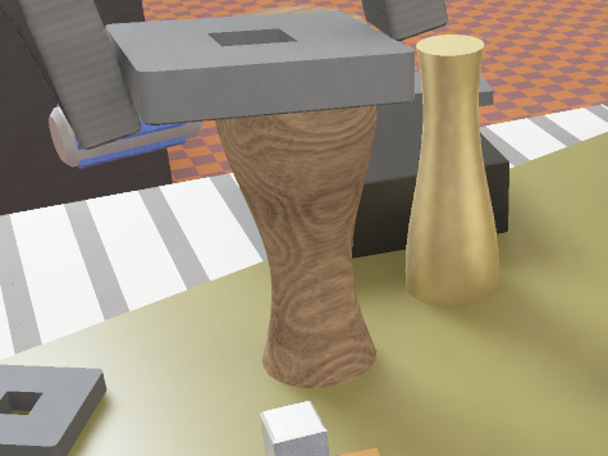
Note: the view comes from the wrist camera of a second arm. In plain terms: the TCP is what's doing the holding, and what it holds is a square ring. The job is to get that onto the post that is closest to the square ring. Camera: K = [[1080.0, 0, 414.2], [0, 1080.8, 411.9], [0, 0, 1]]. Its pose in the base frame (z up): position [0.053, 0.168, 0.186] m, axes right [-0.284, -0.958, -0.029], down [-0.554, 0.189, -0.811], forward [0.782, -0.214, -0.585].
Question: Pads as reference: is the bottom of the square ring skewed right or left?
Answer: Left
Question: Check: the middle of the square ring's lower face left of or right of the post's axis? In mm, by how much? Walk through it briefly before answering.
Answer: Bottom at (254, 85), post at (292, 419)
Gap along the axis ≈ 63.3 mm
Pushed straight on, it lands at (293, 418)
Its miss has a component of 1.4 px right
Scale that way ≈ 5.36 px/mm
Offset = 1.4 / 5.36 = 0.3 mm
So: Right, 0.3 mm
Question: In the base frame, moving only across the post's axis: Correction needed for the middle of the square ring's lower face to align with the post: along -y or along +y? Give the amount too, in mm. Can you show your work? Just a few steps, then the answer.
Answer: Move right ≈ -0.3 mm, along [-0.13, -0.99, 0.00]
Move farther from the camera ≈ -0.2 mm, along [0.99, -0.13, 0.00]
y: -0.3 × -0.99 + -0.2 × -0.13 = 0.3 mm
So: +y, 0.3 mm
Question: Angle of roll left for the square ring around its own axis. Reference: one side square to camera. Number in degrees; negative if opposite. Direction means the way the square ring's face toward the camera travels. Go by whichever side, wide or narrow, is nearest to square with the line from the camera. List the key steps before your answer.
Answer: Across its bottom, its midline runs from (125, 95) to (375, 75)
Square to the camera, that would run from (125, 89) to (381, 80)
So it's rolled about 12° right
So: -12
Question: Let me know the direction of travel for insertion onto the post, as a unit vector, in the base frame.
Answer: [0.00, 0.00, -1.00]
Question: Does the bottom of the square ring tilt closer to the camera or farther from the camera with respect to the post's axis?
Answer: Closer
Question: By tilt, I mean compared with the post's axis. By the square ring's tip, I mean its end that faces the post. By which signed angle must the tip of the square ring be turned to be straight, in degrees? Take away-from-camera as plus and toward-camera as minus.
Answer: +6°
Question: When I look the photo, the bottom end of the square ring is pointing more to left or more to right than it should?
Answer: left
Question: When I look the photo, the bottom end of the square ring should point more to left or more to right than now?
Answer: right
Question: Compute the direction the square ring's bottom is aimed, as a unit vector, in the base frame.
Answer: [-0.10, 0.06, -0.99]
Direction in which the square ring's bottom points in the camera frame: [0.00, 0.87, 0.49]
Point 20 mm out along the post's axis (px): (281, 327)
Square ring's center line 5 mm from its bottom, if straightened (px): (251, 52)
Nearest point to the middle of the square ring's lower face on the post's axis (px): (253, 85)
